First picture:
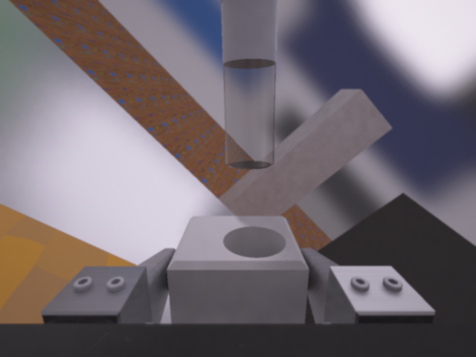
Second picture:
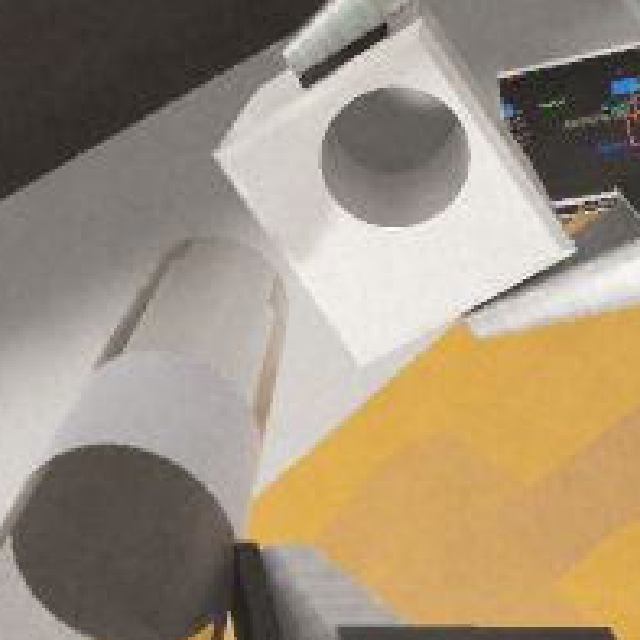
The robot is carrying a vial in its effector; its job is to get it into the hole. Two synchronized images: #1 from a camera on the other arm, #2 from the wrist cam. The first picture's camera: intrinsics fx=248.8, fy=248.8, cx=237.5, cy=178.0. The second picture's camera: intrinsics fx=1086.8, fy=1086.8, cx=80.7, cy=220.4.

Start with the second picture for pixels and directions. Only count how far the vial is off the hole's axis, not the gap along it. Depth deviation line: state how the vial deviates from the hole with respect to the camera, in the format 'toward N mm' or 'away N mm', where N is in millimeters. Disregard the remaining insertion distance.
away 24 mm
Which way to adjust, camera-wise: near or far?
Near.
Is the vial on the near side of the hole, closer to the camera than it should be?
No
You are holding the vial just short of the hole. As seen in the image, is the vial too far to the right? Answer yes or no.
No
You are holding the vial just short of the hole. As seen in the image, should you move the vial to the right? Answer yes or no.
Yes
